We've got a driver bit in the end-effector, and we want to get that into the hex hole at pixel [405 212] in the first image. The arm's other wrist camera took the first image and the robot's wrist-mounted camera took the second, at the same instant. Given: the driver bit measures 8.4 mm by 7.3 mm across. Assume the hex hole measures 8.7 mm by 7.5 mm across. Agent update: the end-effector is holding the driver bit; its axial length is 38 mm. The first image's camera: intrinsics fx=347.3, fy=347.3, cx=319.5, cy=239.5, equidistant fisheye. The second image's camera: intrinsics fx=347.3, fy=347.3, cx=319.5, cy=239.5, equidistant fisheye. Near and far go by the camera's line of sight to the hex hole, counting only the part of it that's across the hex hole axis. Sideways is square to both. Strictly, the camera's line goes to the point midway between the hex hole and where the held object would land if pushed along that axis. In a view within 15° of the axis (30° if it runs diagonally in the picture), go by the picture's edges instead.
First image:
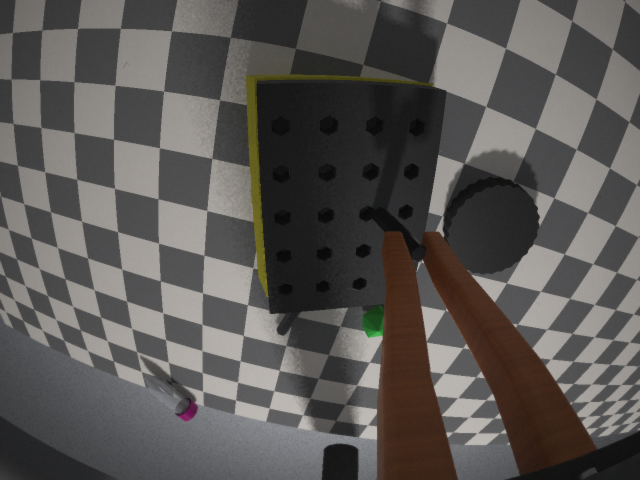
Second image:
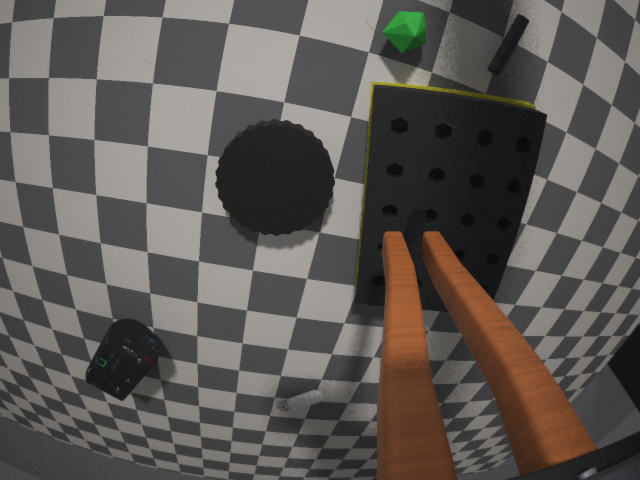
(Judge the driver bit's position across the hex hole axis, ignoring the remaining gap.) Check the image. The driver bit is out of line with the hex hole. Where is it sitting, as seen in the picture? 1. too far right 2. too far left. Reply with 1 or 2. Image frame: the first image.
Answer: 2
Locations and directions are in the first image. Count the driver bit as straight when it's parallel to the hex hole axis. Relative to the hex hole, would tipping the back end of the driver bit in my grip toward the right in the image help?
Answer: No
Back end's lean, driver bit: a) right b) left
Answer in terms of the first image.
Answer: a
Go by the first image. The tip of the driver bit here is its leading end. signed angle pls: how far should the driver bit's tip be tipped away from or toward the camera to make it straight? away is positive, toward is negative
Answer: +6°
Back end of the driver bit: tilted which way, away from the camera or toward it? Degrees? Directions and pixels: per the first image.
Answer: Away from the camera, 6°
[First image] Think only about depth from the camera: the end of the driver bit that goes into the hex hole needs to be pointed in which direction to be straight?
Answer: Away from the camera
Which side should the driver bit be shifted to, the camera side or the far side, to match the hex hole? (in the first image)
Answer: The far side, 9.1 mm.
